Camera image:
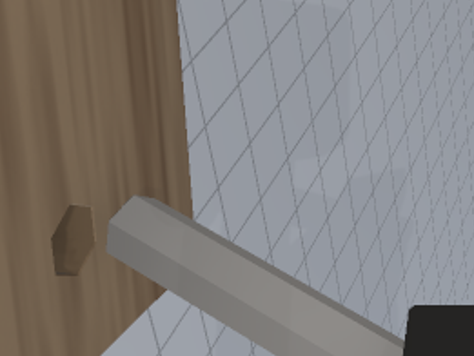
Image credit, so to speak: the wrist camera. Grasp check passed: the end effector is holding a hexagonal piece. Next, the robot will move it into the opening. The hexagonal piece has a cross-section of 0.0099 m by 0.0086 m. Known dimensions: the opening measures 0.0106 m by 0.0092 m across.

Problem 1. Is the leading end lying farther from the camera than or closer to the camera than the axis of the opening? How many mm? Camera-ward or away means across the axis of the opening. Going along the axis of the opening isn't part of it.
6.2 mm farther
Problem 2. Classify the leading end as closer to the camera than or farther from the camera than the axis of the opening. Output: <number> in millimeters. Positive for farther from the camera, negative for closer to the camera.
6.2
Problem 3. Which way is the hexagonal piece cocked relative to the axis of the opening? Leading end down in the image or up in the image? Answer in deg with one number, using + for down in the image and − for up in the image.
-18
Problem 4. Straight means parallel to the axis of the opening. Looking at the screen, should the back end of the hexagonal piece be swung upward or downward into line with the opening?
upward
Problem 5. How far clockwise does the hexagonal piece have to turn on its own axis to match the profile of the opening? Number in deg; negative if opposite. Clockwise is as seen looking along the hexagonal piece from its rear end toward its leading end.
0
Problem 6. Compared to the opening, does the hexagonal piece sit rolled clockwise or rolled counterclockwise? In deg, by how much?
0 deg
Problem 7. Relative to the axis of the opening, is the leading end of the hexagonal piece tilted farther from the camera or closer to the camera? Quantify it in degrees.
7 deg farther
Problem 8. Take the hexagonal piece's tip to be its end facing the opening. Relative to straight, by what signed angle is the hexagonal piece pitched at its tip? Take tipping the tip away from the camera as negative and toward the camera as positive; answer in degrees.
-7°
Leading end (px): [128, 223]
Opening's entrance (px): [74, 240]
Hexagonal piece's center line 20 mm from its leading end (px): [236, 286]
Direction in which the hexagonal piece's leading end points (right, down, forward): [-0.85, -0.34, 0.41]
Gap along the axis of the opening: 3.9 mm
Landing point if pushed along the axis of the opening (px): [104, 220]
